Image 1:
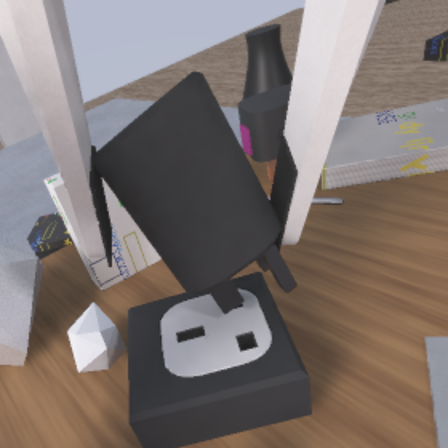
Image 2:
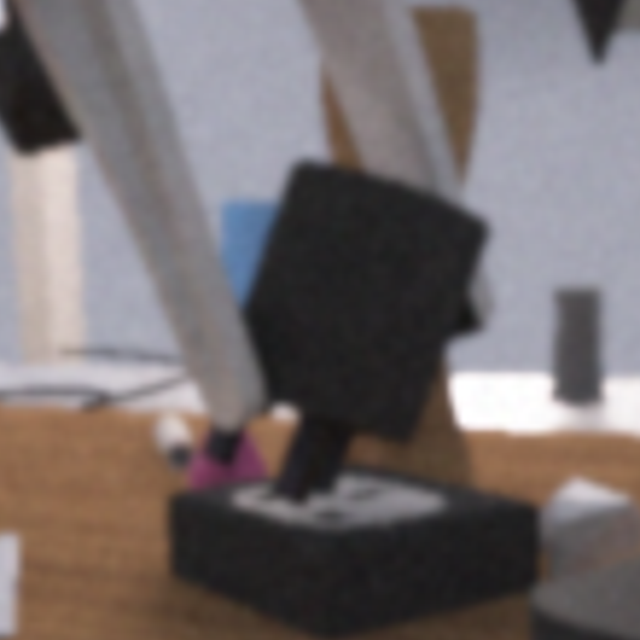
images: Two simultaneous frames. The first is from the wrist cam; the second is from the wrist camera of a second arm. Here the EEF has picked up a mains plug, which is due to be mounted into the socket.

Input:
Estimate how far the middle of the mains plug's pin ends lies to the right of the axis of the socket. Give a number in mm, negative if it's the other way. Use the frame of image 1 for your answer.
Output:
16
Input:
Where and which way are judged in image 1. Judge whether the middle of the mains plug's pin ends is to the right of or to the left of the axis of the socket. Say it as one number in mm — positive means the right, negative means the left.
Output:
16
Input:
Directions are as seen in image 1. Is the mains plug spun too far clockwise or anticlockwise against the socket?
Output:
anticlockwise
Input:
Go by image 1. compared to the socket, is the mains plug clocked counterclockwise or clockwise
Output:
counterclockwise
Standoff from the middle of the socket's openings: 5 mm
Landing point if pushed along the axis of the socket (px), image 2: [286, 515]
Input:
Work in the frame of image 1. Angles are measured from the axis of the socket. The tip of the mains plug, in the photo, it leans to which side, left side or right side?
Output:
right
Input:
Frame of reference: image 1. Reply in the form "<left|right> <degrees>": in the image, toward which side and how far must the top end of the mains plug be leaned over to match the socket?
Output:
right 19
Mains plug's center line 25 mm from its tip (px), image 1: [212, 229]
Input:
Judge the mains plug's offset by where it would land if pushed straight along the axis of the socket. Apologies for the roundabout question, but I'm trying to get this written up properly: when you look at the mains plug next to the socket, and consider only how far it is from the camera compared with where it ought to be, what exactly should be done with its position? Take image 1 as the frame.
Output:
Move it closer to the camera
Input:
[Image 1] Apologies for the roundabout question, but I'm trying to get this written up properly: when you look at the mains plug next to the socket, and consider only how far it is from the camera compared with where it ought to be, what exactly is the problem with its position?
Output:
It's too far from the camera
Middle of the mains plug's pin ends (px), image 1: [252, 293]
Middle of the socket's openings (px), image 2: [336, 499]
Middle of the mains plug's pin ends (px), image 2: [286, 487]
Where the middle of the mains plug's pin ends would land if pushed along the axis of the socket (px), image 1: [255, 306]
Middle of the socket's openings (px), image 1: [212, 328]
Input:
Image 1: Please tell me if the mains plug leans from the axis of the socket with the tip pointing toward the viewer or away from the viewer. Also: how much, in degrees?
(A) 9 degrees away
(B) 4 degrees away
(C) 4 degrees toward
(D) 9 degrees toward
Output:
D
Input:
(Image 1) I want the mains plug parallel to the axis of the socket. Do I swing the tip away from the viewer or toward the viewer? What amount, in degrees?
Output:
Away, 9 degrees
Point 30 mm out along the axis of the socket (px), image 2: [333, 353]
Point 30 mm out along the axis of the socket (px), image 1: [190, 247]
